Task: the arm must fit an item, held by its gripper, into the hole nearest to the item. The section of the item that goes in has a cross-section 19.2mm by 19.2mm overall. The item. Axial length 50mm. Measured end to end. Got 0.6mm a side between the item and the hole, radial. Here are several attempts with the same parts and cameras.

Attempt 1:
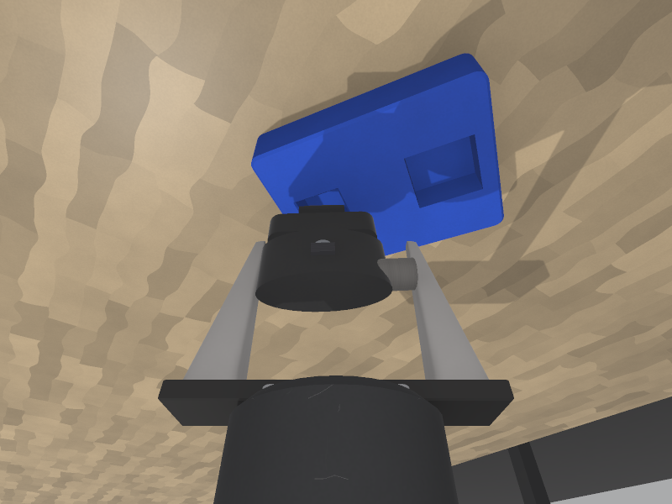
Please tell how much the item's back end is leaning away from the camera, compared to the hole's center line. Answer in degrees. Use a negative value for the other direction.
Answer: -6
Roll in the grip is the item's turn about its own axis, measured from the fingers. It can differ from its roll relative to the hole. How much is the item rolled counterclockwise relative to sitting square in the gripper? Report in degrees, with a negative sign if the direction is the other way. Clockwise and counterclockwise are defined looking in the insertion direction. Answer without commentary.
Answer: 0
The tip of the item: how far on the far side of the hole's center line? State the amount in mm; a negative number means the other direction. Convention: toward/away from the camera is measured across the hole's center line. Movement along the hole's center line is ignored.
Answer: -2.3
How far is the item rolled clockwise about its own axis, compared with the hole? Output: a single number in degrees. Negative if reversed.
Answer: 22
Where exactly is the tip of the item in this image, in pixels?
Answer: (321, 214)
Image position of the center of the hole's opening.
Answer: (325, 212)
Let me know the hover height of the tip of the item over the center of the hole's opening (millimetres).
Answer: 3.7 mm

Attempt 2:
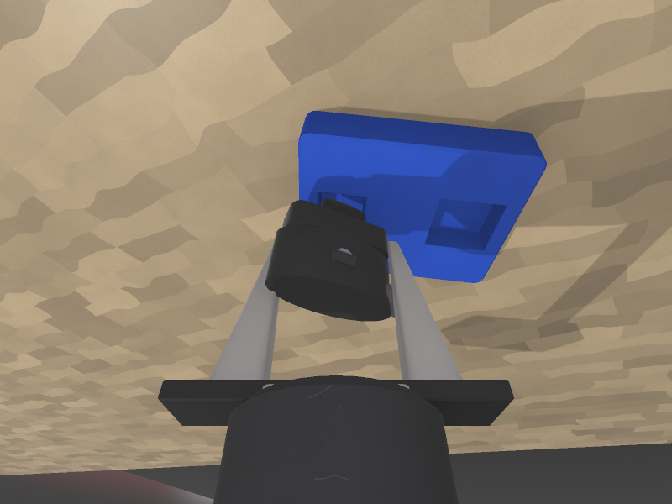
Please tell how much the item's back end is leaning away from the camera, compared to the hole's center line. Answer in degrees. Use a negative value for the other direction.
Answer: 0
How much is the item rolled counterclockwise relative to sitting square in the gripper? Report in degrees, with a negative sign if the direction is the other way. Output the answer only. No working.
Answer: -23
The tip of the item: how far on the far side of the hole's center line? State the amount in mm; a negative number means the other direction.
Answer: -2.1
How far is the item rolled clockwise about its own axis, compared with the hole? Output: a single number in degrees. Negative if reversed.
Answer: 20
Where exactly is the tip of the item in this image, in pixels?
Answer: (337, 209)
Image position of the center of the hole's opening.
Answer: (340, 213)
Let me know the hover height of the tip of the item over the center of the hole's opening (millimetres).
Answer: 0.4 mm
